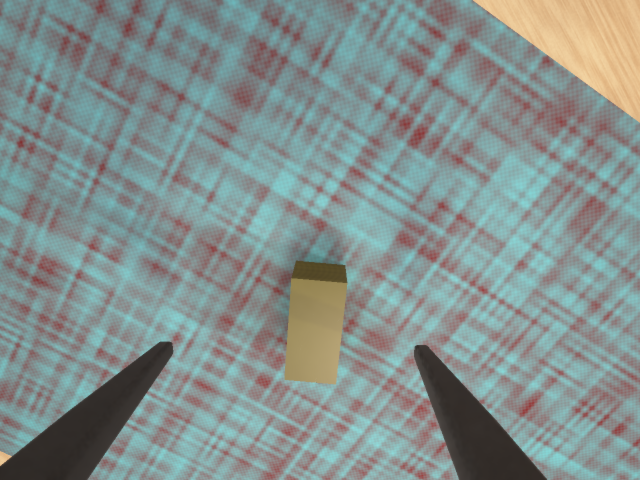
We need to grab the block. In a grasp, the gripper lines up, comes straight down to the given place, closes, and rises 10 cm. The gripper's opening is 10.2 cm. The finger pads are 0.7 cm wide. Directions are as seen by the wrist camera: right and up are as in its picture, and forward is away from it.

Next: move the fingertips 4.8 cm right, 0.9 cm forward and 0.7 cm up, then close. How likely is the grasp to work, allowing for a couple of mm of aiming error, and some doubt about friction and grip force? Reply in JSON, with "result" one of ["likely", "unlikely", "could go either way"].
{"result": "could go either way"}
